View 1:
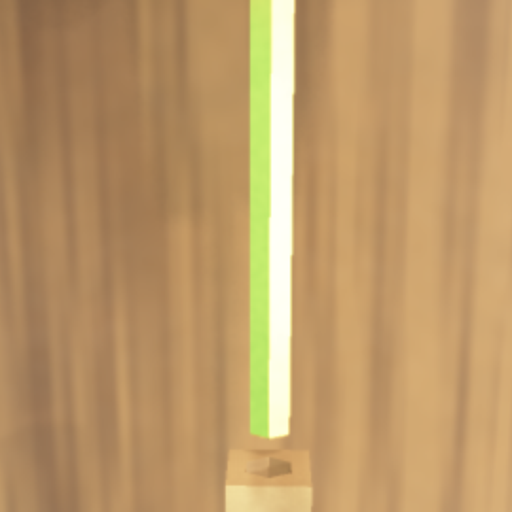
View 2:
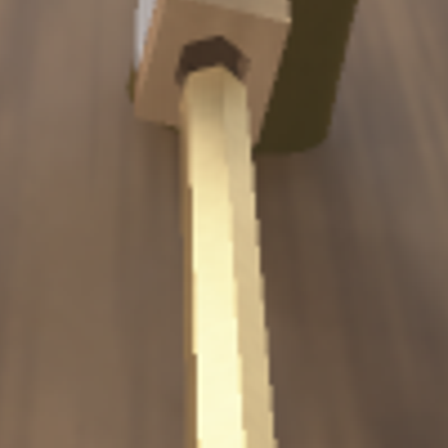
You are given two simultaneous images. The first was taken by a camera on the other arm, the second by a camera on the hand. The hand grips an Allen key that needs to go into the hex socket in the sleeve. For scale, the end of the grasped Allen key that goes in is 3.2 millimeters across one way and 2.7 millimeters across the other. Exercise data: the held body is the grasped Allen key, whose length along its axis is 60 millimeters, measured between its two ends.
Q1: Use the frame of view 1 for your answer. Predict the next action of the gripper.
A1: It's lined up and straight, so push it straight in.
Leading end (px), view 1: [269, 431]
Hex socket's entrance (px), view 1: [268, 467]
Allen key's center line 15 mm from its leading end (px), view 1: [270, 227]
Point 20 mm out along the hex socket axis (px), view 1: [271, 195]
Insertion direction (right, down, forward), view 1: [0.00, 0.97, 0.26]
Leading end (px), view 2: [212, 93]
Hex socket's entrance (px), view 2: [212, 70]
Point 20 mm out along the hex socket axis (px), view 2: [220, 269]
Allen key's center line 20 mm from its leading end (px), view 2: [223, 303]
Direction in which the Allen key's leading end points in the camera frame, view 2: [0.02, -0.28, 0.96]
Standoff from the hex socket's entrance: 3 mm
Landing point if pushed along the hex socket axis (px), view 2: [211, 70]
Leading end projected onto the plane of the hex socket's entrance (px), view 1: [268, 467]
